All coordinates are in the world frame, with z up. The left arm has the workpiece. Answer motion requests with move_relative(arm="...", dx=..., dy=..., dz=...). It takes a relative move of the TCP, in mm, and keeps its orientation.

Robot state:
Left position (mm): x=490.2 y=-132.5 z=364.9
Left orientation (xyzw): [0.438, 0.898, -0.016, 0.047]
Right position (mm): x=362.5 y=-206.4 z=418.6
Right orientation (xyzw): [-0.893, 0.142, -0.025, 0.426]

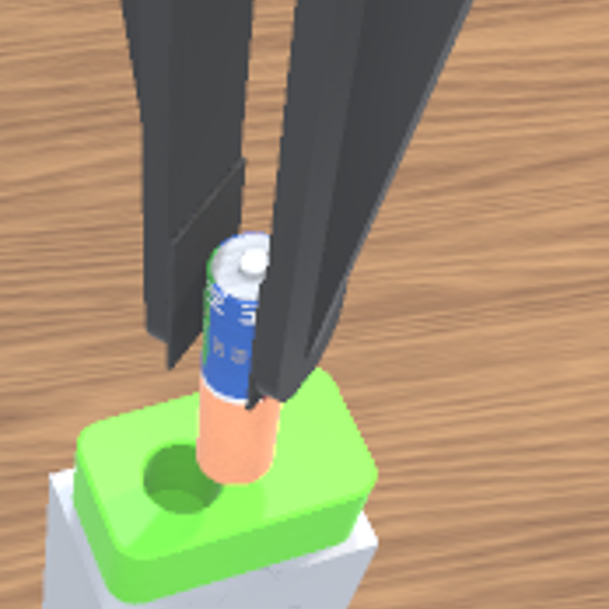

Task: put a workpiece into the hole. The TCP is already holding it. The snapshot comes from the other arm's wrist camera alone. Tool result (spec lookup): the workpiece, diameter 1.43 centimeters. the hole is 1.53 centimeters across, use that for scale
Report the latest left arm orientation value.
[0.438, 0.898, -0.016, 0.047]
